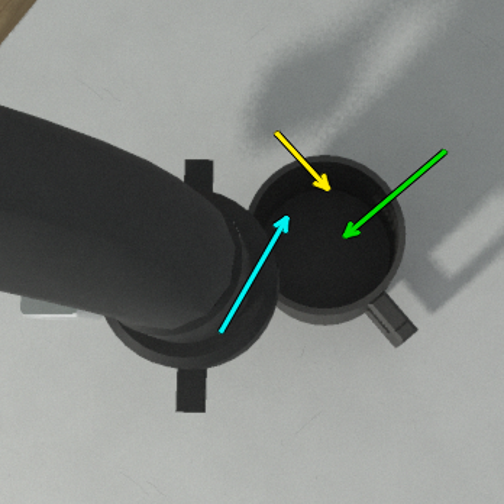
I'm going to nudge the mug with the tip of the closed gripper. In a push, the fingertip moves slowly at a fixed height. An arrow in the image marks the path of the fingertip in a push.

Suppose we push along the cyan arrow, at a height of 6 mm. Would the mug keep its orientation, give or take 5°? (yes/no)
no

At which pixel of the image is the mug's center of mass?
(331, 254)

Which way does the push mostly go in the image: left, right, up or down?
up

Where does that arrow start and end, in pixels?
From (221, 331) to (286, 218)
